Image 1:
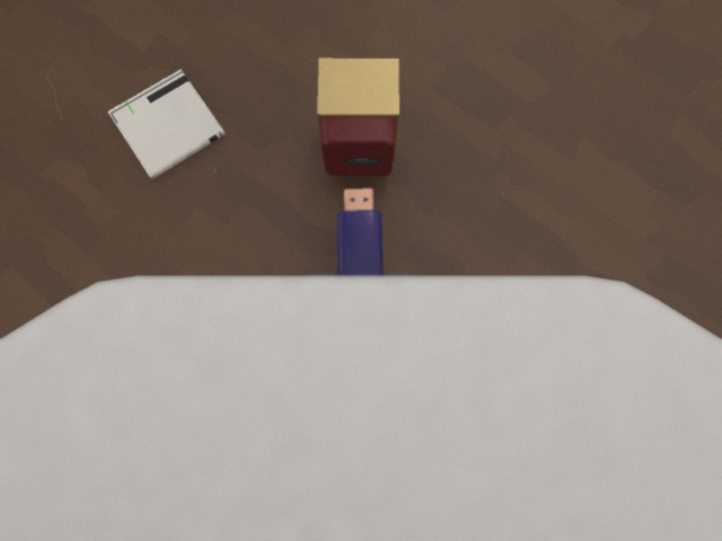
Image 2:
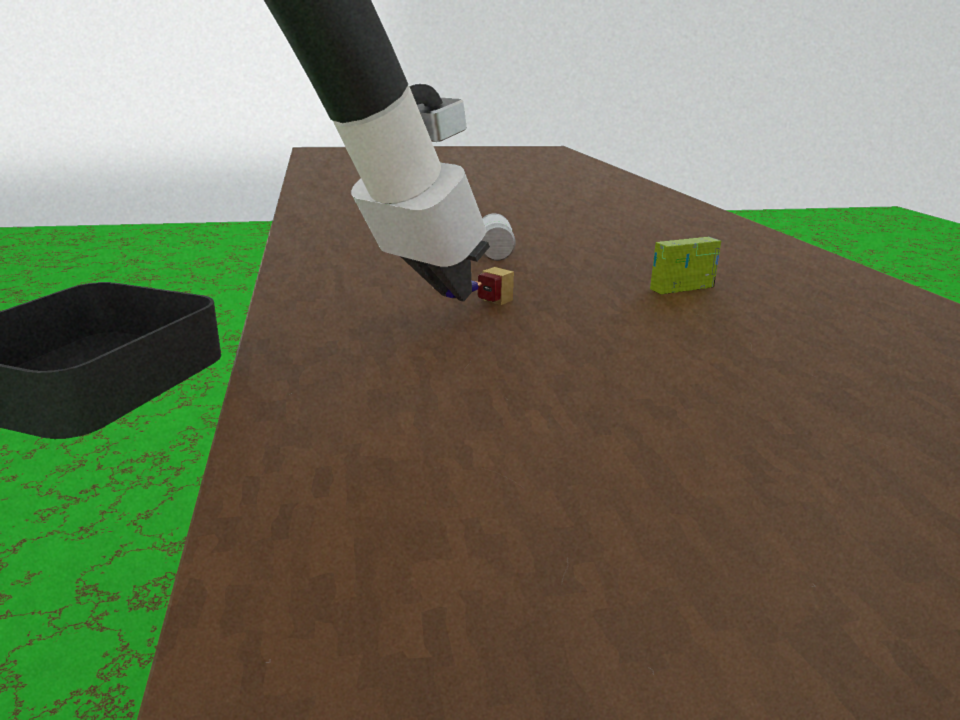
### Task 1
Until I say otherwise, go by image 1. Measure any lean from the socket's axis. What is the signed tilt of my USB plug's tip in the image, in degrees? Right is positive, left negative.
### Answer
-2°
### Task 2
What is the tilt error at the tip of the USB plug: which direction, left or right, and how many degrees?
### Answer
Left, 2°
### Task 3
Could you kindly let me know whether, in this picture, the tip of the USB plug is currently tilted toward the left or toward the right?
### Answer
The tip is tilted toward the left.
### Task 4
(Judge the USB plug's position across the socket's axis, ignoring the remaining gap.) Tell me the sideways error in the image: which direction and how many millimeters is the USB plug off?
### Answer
Left, 1.0 mm
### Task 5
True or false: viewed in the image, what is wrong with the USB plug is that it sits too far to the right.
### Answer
False
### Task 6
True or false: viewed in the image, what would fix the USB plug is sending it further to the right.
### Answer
True
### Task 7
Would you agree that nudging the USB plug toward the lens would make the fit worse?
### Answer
Yes
